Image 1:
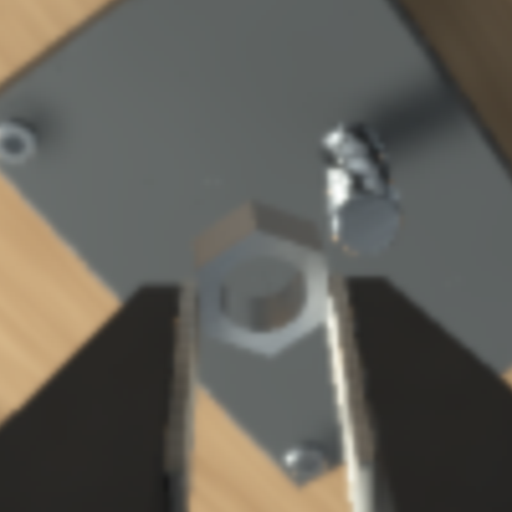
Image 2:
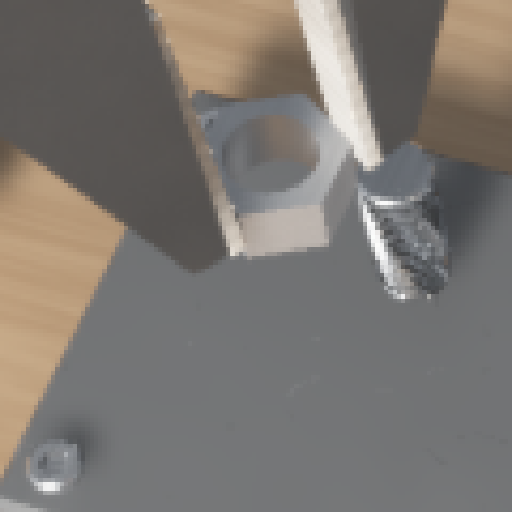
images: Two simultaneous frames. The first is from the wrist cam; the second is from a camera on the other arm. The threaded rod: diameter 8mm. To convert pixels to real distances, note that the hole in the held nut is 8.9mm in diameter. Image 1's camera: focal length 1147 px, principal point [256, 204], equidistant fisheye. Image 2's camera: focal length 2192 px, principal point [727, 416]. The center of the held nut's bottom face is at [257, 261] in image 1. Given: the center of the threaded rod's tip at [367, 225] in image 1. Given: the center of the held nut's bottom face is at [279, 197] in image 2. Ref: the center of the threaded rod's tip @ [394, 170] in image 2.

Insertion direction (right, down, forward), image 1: [-0.01, -0.48, 0.88]
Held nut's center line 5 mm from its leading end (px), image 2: [273, 165]
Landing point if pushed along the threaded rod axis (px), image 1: [256, 229]
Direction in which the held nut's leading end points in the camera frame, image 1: [-0.09, -0.45, 0.89]
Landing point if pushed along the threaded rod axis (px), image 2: [291, 235]

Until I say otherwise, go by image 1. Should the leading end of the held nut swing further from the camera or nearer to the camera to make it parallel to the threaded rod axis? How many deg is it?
1° nearer
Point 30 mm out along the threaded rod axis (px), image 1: [400, 394]

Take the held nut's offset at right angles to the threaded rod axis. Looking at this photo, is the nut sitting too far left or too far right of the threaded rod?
It's sitting too far left.
